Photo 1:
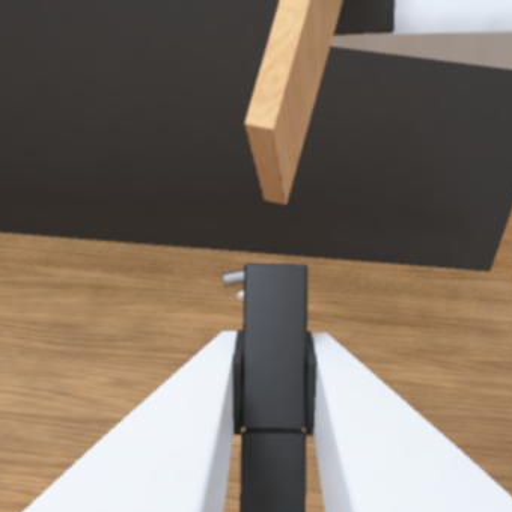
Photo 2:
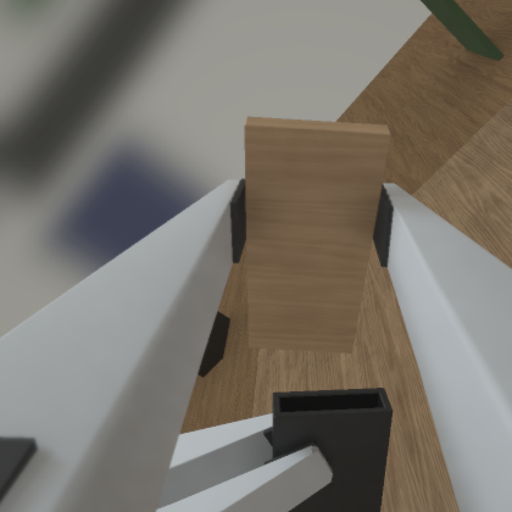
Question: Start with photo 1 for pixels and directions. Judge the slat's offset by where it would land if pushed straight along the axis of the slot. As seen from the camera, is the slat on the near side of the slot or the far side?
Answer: near
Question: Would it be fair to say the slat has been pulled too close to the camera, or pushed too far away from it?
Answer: pulled
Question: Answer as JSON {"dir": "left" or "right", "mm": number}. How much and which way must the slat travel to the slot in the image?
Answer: {"dir": "right", "mm": 2}
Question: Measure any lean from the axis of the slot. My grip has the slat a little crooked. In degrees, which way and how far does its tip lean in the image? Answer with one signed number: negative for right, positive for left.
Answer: 14°
